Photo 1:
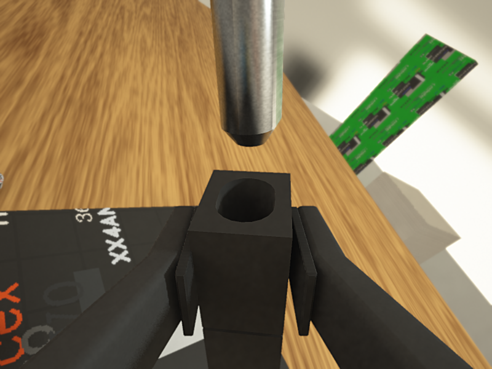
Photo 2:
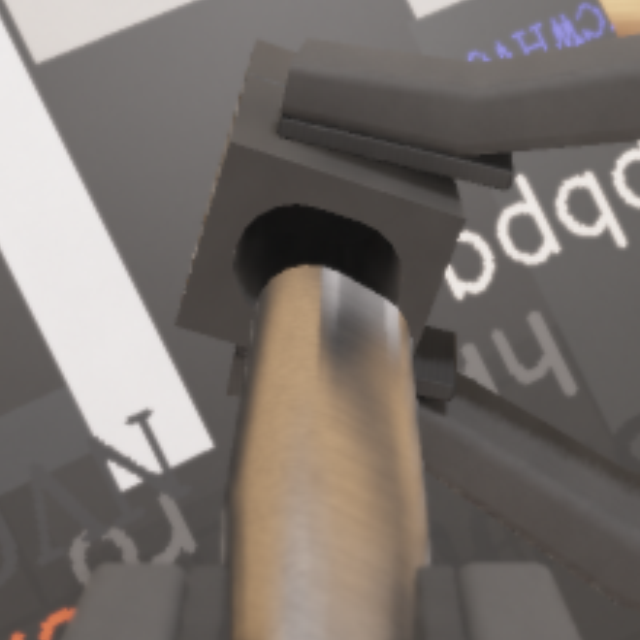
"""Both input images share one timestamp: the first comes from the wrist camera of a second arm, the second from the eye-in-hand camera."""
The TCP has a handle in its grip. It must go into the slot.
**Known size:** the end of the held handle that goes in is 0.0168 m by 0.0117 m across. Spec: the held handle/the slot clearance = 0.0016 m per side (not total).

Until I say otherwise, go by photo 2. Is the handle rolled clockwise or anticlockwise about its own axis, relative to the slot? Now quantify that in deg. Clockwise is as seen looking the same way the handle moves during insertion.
Clockwise, 12°
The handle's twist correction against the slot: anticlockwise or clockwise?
The twist correction is anticlockwise.
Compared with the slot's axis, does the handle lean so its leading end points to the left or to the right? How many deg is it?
Right, 1°
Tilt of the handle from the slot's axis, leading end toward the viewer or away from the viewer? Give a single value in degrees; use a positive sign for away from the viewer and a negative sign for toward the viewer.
-2
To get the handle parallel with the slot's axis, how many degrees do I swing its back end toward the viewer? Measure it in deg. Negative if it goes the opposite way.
2
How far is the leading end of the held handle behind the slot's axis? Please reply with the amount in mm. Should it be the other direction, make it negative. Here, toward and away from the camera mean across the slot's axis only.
-1.3
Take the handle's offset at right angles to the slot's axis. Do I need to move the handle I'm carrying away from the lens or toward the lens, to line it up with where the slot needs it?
I need to move it away from the lens.
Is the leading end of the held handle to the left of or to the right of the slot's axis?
Right
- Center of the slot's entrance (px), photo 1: [246, 197]
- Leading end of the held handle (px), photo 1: [252, 137]
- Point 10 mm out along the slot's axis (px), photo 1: [245, 163]
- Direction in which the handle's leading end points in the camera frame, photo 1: [0.04, 0.85, 0.52]
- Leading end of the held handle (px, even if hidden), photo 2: [332, 316]
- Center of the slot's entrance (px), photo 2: [317, 273]
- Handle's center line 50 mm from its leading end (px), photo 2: [325, 578]
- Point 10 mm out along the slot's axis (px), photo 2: [317, 303]
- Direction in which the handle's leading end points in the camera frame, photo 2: [0.00, -0.48, 0.88]
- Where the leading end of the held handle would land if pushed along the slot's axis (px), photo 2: [332, 262]
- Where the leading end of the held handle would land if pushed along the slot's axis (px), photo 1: [252, 200]
